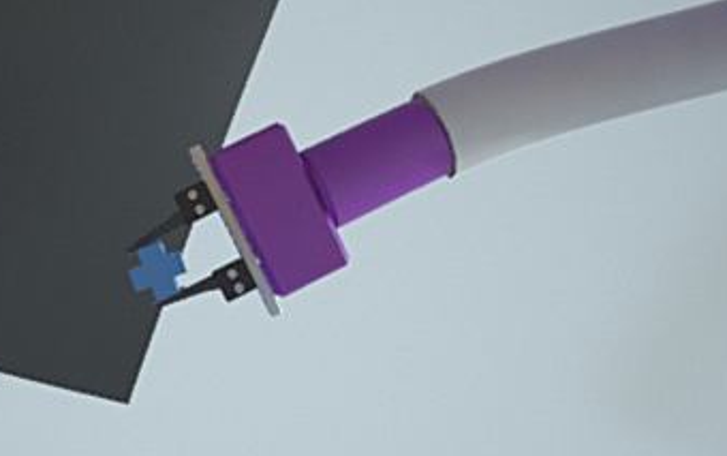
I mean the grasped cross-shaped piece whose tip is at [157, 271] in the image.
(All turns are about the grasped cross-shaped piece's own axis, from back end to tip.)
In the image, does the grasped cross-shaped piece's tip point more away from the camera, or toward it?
toward
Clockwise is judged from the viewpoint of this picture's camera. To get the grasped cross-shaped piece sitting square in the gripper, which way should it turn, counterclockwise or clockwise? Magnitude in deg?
5 deg counterclockwise
